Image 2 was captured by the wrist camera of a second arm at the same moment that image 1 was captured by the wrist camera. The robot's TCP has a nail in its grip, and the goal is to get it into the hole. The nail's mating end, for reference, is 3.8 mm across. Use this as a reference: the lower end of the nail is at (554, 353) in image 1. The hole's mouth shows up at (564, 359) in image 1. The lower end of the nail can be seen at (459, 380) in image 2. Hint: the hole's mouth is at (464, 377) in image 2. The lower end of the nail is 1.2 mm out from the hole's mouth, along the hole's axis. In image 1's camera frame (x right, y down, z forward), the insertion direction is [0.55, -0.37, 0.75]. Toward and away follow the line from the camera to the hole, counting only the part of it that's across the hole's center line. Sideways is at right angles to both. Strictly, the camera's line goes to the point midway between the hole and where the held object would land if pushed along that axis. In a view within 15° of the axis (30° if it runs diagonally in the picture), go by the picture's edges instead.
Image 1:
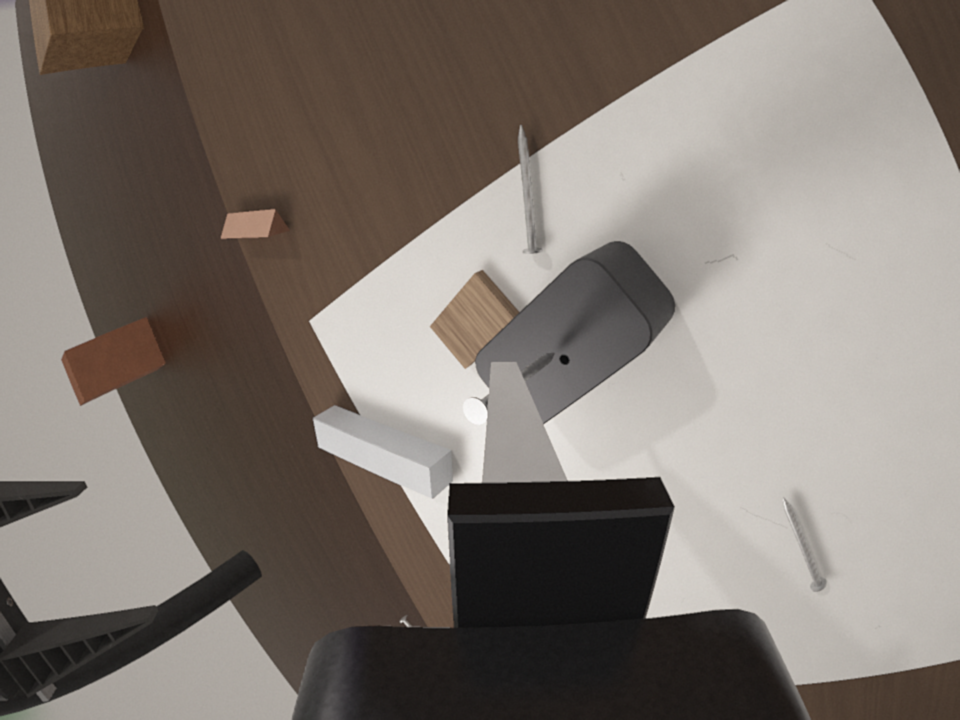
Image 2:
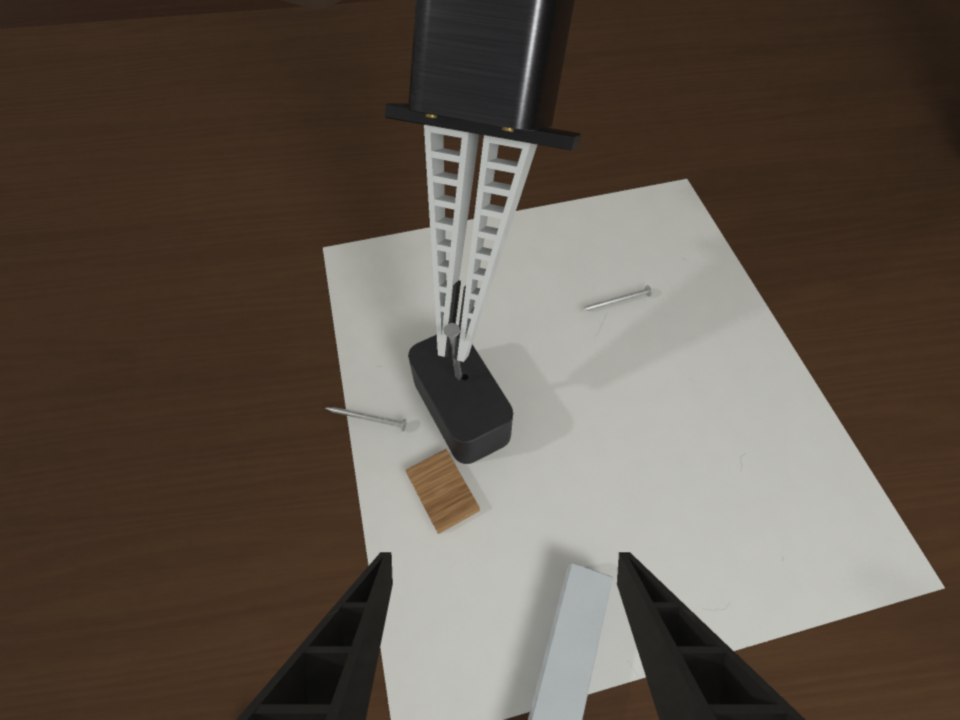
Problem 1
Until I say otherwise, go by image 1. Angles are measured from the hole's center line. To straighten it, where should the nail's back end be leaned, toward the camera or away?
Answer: It should be leaned away from the camera.

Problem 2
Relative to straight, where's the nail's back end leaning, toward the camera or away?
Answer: It's leaning toward the camera.

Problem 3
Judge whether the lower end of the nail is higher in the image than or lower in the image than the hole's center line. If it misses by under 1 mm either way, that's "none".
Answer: higher

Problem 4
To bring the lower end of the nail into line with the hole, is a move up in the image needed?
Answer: no

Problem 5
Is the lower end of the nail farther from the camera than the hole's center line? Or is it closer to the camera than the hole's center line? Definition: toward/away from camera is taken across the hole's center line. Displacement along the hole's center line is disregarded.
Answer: farther

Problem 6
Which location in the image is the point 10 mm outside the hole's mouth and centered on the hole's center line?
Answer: (552, 370)

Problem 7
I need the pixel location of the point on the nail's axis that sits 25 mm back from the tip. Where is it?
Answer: (521, 377)

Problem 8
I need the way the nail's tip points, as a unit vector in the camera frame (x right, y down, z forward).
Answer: [0.55, -0.33, 0.77]

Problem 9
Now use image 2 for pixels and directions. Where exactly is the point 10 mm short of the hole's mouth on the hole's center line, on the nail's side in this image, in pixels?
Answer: (464, 368)

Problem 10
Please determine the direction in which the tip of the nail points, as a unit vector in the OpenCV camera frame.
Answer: [0.04, 0.52, 0.85]

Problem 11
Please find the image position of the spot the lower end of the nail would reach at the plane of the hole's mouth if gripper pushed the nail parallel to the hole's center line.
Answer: (459, 381)

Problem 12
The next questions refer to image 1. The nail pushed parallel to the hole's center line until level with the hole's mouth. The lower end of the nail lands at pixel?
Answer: (555, 351)

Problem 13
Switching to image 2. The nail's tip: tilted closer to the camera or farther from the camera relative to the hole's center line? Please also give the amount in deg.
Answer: 1 deg closer

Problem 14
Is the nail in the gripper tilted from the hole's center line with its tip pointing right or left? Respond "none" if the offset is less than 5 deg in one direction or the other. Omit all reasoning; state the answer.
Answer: none
